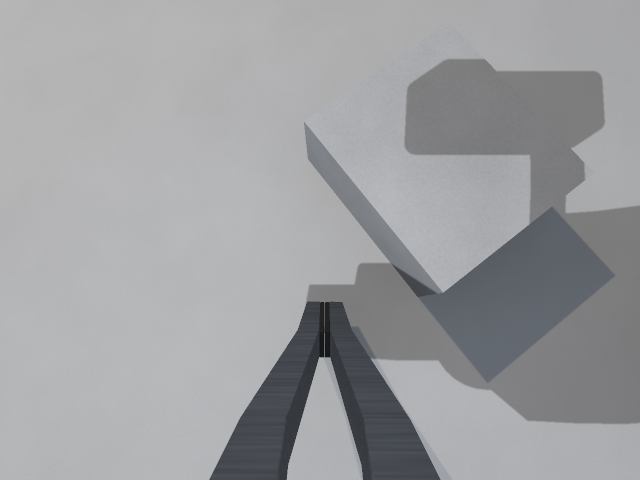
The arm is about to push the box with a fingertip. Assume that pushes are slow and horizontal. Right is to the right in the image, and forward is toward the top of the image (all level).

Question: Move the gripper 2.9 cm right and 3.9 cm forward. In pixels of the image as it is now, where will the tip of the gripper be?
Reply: (402, 206)

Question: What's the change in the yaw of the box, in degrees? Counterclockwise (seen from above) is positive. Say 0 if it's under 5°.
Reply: 0

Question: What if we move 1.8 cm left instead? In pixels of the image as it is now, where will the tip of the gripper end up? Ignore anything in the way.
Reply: (273, 314)

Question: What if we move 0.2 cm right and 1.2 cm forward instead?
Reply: (331, 280)

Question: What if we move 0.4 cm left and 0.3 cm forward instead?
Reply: (313, 306)
